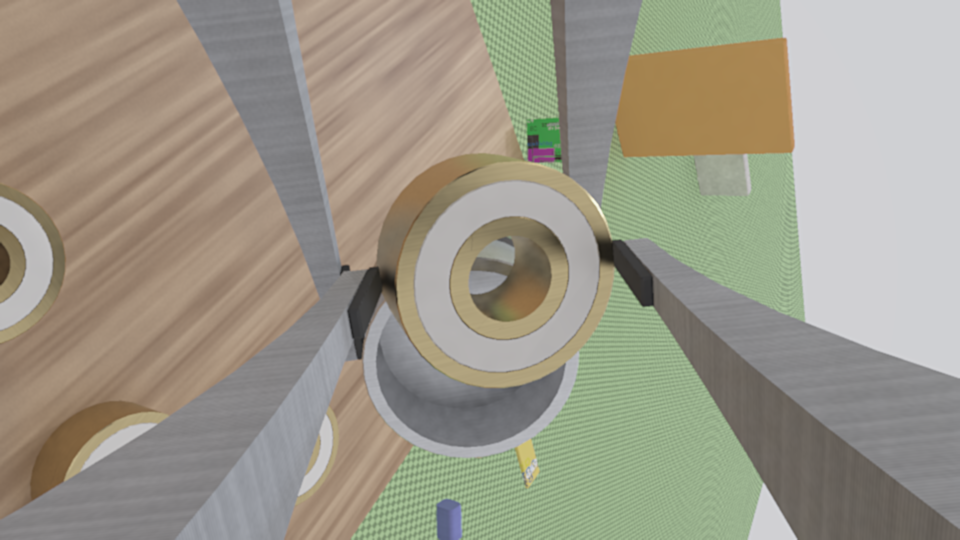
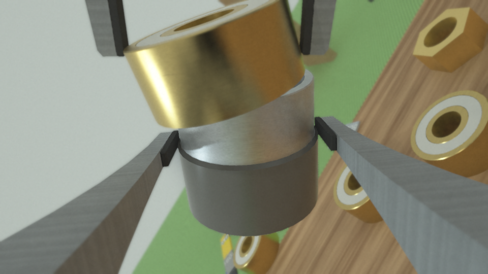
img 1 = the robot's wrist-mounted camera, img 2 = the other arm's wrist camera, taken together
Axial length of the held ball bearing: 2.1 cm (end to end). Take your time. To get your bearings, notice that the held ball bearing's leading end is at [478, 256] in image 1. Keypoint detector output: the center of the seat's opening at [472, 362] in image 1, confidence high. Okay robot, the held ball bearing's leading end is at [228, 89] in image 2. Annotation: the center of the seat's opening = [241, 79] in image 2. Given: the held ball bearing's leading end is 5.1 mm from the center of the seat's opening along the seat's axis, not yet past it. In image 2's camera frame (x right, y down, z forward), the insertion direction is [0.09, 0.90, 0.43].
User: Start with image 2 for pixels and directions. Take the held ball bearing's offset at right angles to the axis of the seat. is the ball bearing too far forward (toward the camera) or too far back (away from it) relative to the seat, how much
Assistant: too far forward, 27.5 mm
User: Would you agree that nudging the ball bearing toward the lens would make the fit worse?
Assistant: Yes
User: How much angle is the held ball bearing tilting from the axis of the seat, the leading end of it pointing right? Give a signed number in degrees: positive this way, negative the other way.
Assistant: 13
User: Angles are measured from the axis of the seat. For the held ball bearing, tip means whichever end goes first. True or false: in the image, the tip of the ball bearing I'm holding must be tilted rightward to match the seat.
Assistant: False
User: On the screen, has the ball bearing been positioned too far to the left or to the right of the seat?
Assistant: It has been positioned too far to the left.
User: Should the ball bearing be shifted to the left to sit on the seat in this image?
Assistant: No
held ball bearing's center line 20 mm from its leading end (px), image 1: [509, 278]
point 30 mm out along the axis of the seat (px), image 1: [485, 424]
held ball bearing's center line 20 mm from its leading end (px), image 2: [204, 22]
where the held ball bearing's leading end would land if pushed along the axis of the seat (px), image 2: [230, 106]
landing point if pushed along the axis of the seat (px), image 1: [476, 250]
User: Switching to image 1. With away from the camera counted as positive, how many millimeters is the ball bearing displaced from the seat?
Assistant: -26.8 mm
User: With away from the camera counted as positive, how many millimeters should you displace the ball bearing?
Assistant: 26.8 mm
